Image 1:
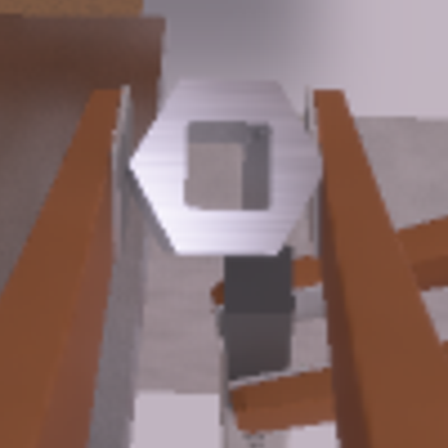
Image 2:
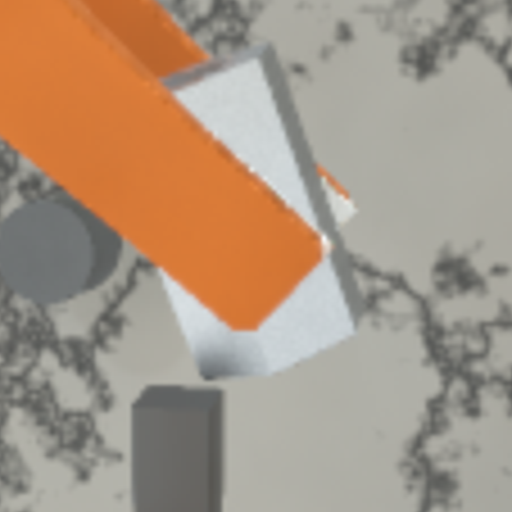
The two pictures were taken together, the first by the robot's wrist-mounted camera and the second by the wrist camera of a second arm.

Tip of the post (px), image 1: [258, 278]
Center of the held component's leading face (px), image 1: [206, 180]
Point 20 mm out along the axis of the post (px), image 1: [260, 224]
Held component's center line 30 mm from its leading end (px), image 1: [225, 167]
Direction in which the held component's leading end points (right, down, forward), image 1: [-0.08, 0.22, 0.97]
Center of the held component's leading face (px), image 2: [285, 342]
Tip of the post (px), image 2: [178, 397]
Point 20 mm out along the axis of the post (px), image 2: [176, 232]
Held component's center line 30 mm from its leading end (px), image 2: [198, 109]
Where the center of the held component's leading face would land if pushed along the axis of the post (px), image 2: [284, 386]
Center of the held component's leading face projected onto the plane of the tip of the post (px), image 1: [207, 196]
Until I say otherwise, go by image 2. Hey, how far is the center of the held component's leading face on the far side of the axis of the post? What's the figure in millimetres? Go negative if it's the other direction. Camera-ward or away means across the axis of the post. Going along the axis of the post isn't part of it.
4.8
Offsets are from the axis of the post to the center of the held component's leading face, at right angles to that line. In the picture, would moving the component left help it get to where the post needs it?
Yes
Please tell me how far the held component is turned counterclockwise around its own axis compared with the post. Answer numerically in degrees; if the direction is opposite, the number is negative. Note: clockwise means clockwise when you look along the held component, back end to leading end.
0
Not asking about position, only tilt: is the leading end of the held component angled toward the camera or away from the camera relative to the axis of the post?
Away
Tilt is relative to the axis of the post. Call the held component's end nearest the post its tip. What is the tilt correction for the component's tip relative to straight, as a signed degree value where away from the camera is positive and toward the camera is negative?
-2°
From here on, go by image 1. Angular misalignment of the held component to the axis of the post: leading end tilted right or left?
Left
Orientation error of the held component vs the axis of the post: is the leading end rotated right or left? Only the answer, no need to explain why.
Left
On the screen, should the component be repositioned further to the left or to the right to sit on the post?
It should be repositioned further to the right.
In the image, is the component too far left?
Yes
